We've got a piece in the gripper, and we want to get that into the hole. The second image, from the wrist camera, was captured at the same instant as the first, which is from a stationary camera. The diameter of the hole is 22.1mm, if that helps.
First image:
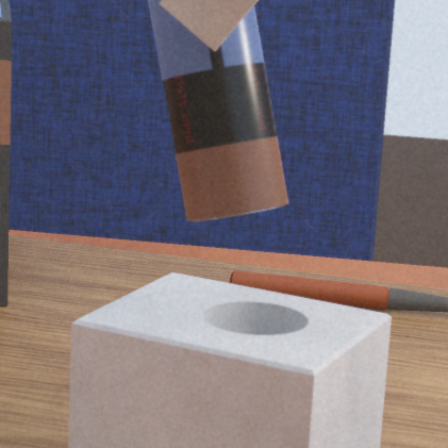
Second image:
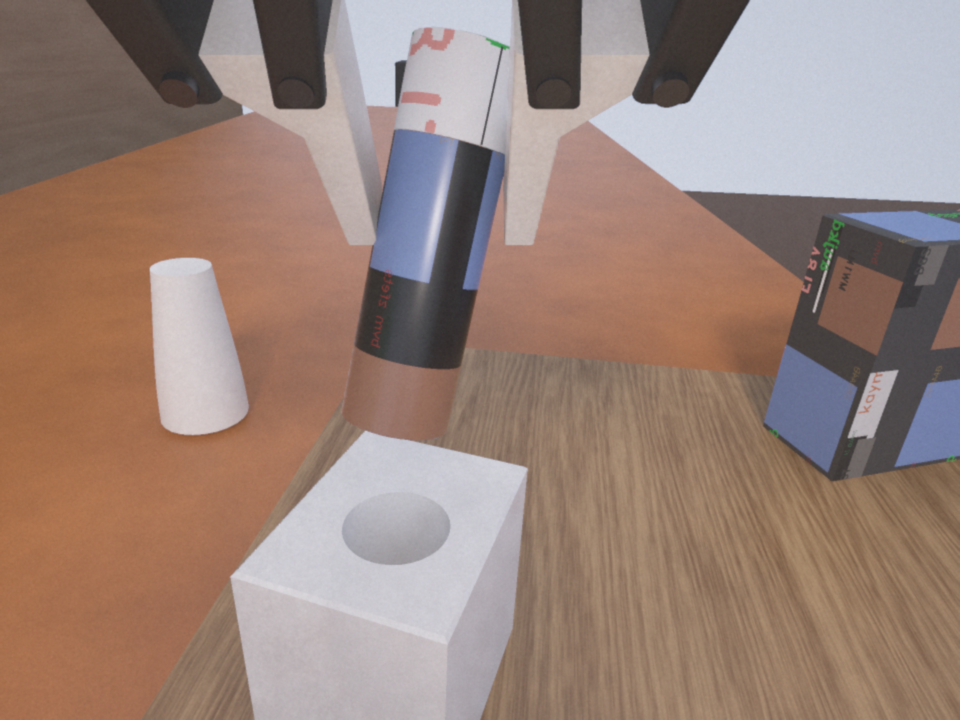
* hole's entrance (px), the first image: (255, 317)
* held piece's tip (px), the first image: (238, 213)
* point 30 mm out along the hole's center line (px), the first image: (264, 177)
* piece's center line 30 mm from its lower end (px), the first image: (212, 67)
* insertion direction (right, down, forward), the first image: [-0.06, 0.96, 0.27]
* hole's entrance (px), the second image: (396, 525)
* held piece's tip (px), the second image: (394, 421)
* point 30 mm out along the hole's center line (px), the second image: (394, 399)
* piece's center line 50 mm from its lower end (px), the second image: (447, 163)
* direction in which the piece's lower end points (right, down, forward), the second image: [-0.22, 0.96, 0.20]
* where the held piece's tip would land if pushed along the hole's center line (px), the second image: (395, 510)
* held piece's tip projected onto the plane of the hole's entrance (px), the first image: (232, 316)

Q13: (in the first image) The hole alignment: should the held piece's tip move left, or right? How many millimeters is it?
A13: right, 4.9 mm

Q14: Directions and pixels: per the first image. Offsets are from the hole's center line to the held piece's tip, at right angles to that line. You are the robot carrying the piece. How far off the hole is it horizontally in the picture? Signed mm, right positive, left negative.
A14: -4.9 mm

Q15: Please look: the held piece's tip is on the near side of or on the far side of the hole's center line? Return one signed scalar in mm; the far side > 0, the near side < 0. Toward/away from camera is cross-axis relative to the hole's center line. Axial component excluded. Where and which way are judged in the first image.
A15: -0.2

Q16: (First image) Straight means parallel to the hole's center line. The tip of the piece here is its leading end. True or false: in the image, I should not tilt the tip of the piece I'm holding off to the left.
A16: False

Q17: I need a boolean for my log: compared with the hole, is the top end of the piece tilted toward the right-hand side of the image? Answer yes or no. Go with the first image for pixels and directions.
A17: no

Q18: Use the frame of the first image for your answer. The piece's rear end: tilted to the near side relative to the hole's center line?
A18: no

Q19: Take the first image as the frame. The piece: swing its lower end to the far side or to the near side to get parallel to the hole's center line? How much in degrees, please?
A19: far side, 12 degrees
